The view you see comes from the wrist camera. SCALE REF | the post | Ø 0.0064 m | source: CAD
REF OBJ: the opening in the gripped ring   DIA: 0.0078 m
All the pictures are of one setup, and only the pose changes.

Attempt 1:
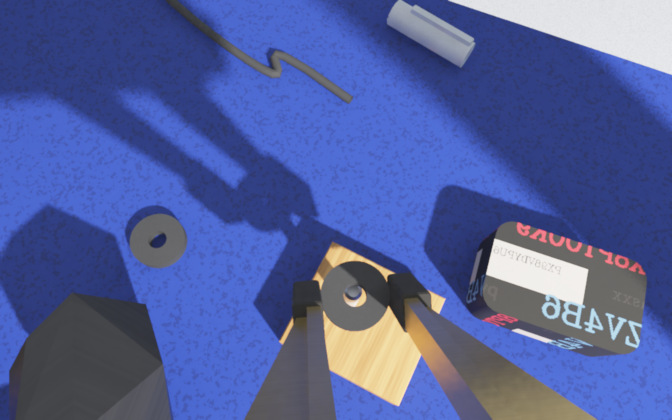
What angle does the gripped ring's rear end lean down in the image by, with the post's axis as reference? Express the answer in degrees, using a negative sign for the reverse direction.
1
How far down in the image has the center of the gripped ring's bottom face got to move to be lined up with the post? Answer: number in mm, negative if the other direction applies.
-2.5
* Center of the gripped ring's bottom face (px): [354, 297]

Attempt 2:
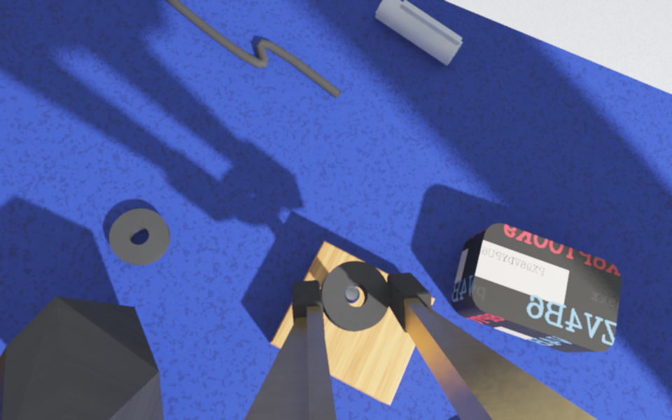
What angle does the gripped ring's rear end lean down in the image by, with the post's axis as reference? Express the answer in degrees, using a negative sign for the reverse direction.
-1
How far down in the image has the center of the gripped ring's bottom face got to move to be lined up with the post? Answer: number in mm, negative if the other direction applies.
-1.4
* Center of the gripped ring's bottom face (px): [353, 297]

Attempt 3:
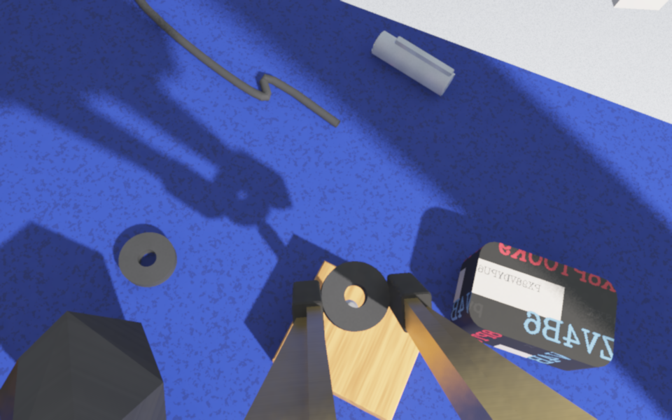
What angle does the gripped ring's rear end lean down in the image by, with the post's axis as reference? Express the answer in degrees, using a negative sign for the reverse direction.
7
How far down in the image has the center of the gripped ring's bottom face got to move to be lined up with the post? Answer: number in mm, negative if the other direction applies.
2.0
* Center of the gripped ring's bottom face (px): [353, 297]

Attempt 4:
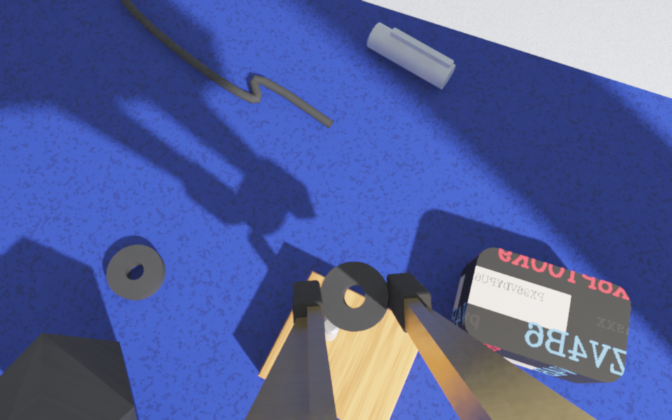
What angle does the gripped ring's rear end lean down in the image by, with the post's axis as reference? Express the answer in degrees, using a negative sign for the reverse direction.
7
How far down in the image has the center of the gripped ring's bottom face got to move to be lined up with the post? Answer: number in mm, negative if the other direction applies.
9.1
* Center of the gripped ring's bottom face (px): [355, 296]

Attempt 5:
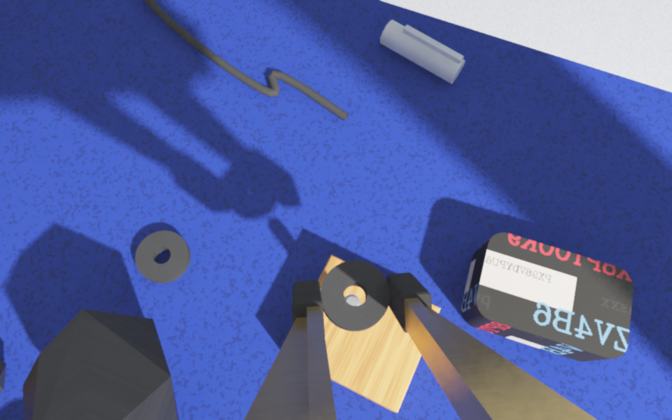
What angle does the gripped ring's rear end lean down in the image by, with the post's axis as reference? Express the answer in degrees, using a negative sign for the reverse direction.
0
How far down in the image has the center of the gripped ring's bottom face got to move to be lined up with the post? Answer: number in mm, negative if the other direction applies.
0.0
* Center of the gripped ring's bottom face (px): [354, 297]

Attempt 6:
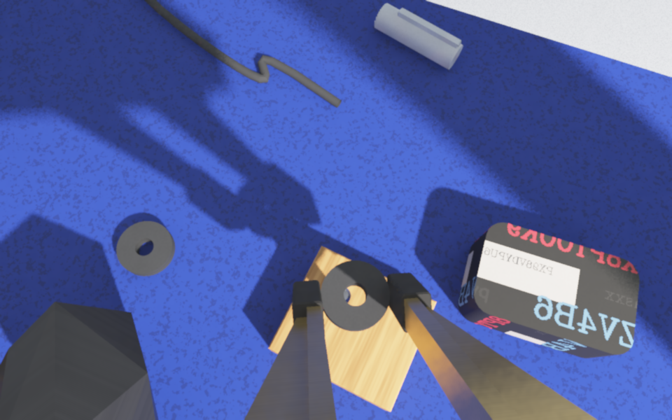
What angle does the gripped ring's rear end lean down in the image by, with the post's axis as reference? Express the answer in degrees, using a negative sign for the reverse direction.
0
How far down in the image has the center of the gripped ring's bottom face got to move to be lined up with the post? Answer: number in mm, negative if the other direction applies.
-0.7
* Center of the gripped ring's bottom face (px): [354, 297]

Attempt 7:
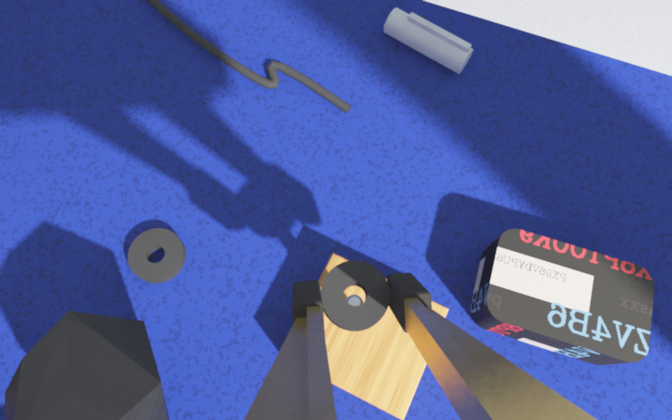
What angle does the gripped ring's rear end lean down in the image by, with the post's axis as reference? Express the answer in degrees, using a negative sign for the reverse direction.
0
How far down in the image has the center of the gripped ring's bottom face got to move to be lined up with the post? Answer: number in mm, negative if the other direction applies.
2.1
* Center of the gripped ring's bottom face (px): [354, 297]
